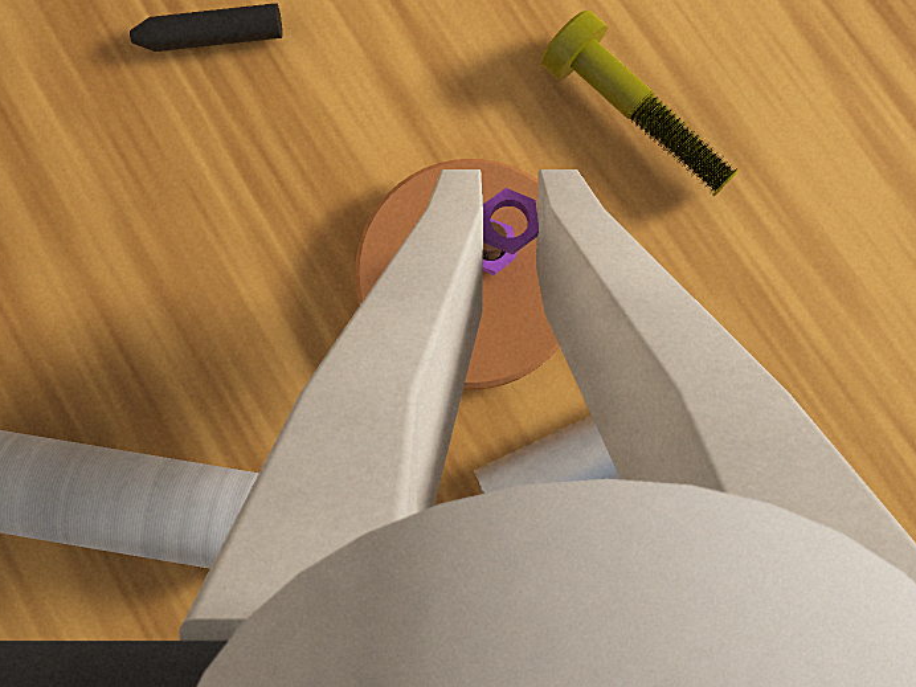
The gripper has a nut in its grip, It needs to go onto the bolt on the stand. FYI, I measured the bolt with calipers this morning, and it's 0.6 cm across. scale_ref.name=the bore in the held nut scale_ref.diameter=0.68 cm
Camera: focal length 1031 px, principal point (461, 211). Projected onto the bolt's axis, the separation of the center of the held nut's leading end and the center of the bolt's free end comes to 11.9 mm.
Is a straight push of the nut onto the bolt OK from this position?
Not yet. Shift the nut 2.7 mm left. Then slide it straight on.
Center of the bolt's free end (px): (491, 236)
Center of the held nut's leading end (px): (508, 224)
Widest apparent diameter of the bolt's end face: 31 px
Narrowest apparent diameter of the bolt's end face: 30 px
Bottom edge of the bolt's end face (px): (491, 251)
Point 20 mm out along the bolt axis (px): (495, 213)
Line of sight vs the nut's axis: 12°
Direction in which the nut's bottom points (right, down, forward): [0.00, 0.22, 0.98]
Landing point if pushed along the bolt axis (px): (505, 237)
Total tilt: 0°
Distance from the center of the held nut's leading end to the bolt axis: 2.7 mm
